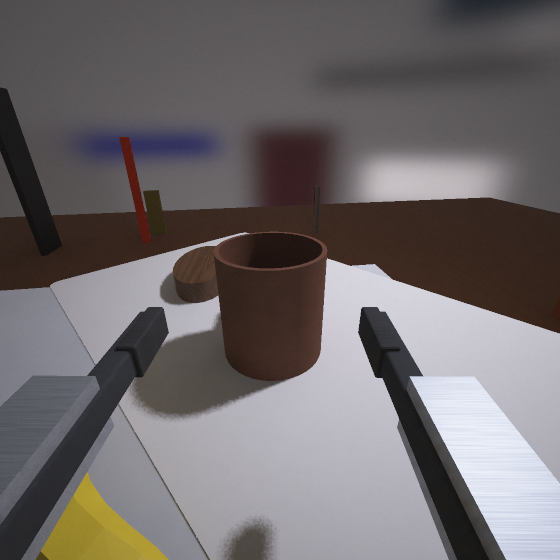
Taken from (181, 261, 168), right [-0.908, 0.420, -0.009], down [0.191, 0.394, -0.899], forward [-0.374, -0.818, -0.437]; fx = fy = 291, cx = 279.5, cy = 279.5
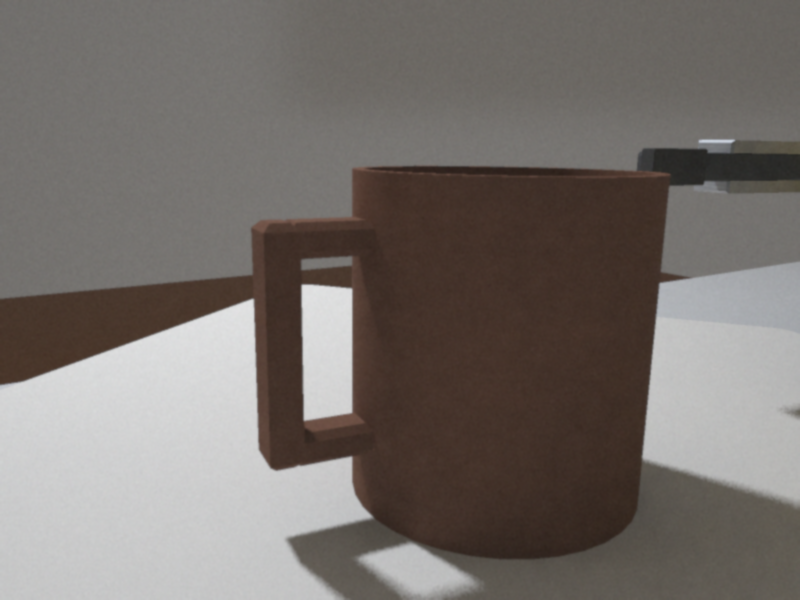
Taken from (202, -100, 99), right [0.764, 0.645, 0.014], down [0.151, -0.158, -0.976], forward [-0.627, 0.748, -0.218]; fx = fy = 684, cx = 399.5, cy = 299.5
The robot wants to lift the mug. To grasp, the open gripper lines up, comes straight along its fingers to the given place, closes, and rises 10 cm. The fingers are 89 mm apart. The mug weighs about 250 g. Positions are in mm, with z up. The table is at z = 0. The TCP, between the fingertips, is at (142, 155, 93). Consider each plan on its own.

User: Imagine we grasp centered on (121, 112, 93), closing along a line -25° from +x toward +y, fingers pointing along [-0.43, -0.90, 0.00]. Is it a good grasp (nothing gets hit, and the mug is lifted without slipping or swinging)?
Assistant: No.

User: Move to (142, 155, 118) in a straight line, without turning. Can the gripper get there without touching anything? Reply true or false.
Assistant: true

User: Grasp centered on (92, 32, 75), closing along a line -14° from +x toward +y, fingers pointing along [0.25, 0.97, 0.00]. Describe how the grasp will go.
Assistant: It's held firmly, and lifts cleanly.
